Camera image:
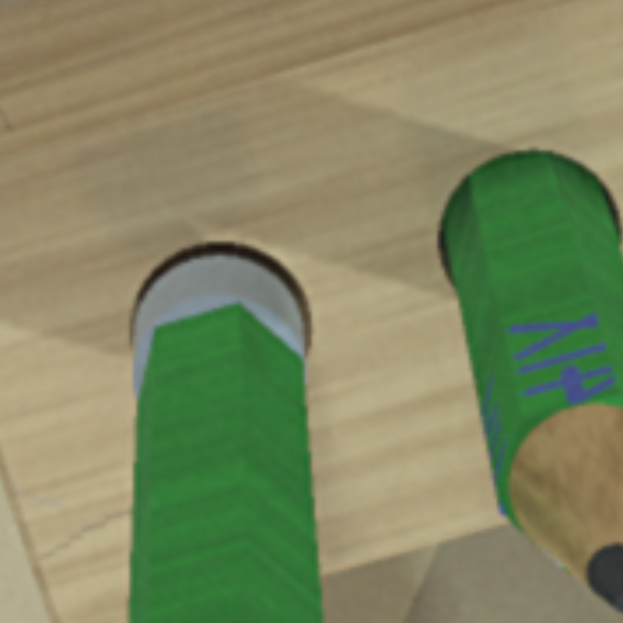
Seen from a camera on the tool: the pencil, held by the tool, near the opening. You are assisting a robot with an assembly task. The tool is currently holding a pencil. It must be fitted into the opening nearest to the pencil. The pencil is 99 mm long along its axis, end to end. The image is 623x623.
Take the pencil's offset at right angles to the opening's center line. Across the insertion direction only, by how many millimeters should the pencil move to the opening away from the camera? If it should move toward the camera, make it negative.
+2 mm
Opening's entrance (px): [220, 328]
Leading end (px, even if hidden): [218, 331]
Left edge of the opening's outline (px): [129, 330]
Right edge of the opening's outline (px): [312, 326]
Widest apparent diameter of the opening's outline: 183 px
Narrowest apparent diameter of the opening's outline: 173 px
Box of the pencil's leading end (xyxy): [150, 266, 286, 396]
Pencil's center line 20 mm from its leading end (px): [220, 438]
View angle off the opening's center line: 18°
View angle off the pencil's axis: 18°
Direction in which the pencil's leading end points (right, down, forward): [0.01, -0.31, 0.95]
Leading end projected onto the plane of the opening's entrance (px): [217, 302]
